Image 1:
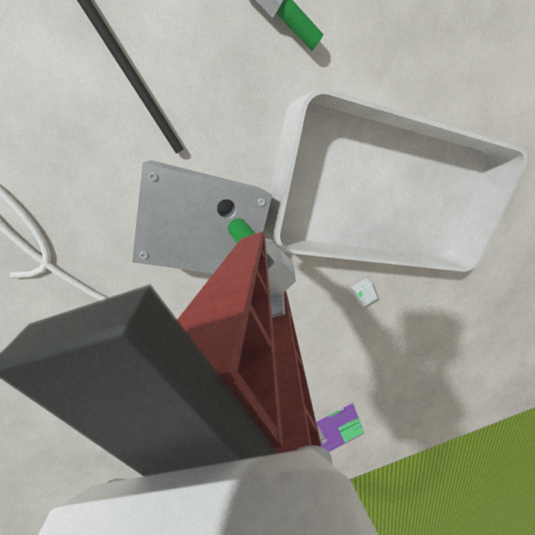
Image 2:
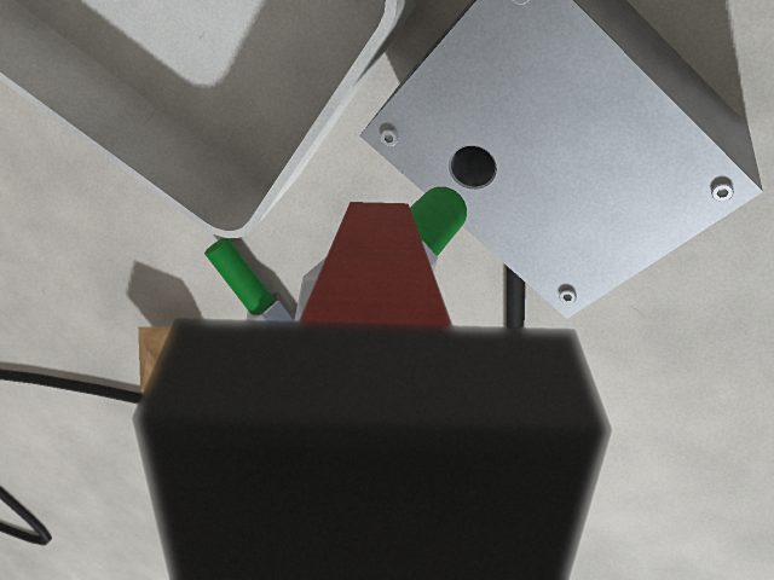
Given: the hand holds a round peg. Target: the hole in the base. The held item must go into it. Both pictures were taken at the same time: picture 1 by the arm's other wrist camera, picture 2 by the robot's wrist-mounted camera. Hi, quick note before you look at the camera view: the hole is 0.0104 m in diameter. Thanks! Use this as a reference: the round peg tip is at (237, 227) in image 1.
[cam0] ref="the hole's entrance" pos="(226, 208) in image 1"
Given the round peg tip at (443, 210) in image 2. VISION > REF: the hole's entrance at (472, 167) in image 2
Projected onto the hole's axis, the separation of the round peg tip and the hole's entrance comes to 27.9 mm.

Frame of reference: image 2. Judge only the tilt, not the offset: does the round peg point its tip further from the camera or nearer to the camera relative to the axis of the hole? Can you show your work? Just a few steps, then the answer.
If it were straight, the round peg would be seen about 33° from end-on
It's seen about 25° from end-on
Its rear end leans 33 - 25 = 8° nearer to the camera, so its tip points further from the camera
So: further
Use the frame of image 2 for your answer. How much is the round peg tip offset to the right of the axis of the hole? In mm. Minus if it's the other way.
-1.9
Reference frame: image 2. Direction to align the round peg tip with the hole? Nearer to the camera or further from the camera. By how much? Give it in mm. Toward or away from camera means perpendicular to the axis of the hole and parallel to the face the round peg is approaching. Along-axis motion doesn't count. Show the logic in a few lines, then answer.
Image 2: tip at (443, 210), hole at (472, 167)
Image 1: tip at (237, 227), hole at (226, 208)
Let g be the gap along the axis, d the offset away from image 2's camera, and s the offset to the right in image 2
s ≈ -1.9 mm
In image 2 it looks 9.9 mm out along the axis: 0.49 g + 0.87 d + 0.01 s = 9.9
In image 1 it looks 10.4 mm out along the axis: 0.22 g - 0.91 d - 0.36 s = 10.4
Solving: g = 27.4 mm, d = -4.0 mm
So: further, 4.0 mm
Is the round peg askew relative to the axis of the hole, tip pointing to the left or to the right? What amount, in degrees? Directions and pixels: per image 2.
right, 8°
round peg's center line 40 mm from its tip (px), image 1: (268, 267)
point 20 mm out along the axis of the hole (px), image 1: (230, 216)
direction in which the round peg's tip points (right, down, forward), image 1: [-0.37, -0.49, 0.79]
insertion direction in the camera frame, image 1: [-0.24, -0.38, 0.89]
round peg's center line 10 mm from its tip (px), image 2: (427, 227)
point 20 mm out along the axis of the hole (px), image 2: (452, 210)
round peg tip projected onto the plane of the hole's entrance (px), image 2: (471, 149)
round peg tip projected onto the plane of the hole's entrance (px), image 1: (230, 215)
